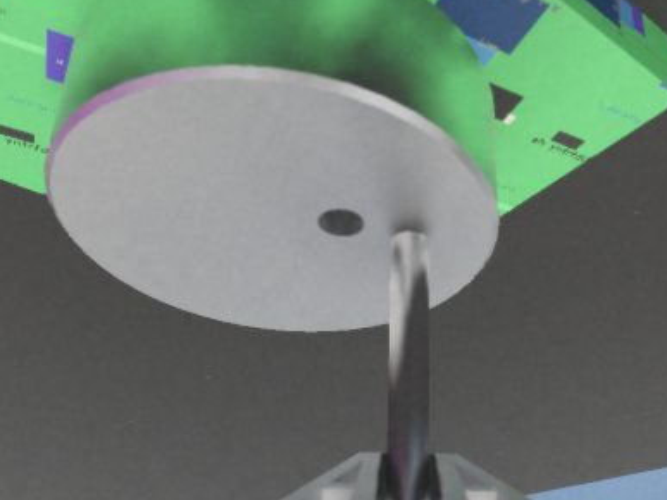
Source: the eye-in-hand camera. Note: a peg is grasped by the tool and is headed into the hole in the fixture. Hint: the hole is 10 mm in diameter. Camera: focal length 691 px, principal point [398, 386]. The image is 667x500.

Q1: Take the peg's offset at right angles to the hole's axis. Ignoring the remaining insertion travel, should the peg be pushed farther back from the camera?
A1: No.
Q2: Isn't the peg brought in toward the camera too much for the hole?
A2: No
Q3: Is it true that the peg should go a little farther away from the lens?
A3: No
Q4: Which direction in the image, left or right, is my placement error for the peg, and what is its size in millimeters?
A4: Right, 15 mm
